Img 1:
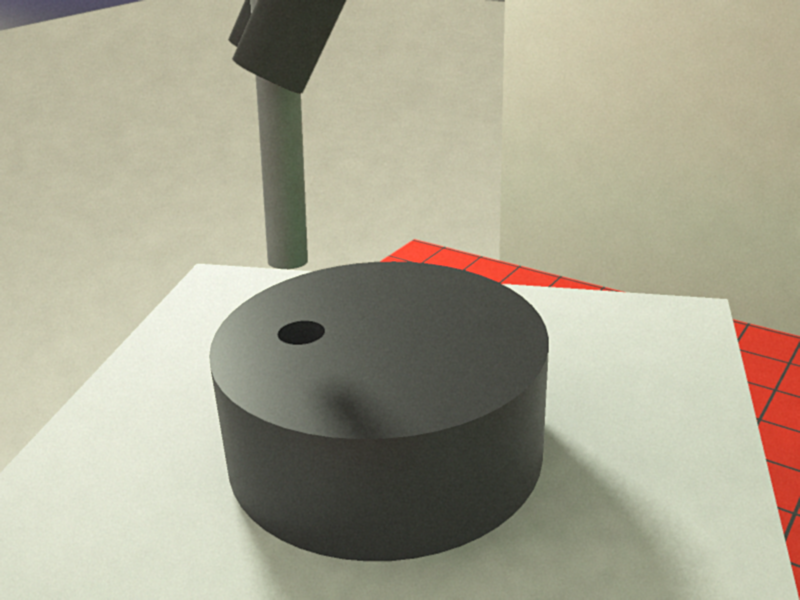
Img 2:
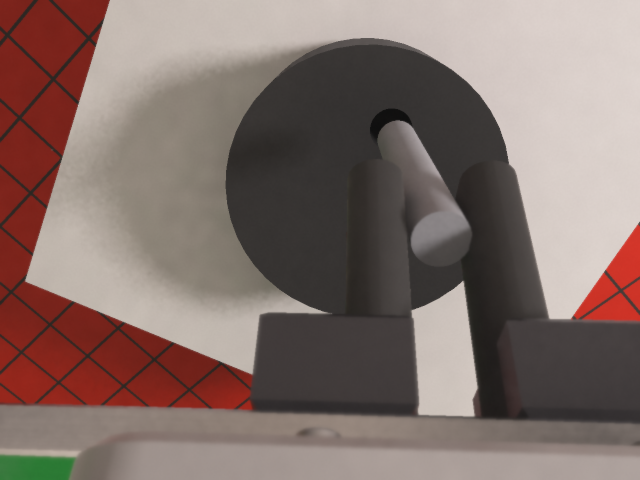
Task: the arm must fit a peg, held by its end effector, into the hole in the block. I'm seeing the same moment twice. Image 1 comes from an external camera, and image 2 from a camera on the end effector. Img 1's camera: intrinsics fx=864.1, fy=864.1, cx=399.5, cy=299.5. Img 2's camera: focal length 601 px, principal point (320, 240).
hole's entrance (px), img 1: (301, 332)
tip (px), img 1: (287, 261)
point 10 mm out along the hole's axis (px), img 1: (297, 296)
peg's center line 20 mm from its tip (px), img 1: (283, 179)
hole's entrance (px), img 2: (391, 129)
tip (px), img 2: (396, 139)
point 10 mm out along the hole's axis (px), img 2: (393, 137)
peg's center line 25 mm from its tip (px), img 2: (410, 171)
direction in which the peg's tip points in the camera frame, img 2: [0.00, -0.41, 0.91]
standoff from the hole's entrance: 20 mm
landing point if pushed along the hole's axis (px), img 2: (391, 124)
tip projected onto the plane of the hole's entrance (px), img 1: (295, 333)
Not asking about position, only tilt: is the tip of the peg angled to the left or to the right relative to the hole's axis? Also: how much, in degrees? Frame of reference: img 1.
3° left
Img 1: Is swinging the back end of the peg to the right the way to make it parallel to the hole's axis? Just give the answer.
no
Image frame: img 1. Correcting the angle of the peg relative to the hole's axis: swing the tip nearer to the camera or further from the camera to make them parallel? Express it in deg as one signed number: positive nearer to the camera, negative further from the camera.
-3
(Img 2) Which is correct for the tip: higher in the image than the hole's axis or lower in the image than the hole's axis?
higher
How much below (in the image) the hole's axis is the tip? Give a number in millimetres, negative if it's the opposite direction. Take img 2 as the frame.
-1
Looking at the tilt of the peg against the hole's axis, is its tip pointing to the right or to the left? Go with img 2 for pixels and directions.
left
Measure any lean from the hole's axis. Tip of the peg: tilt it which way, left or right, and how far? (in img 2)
3° to the right
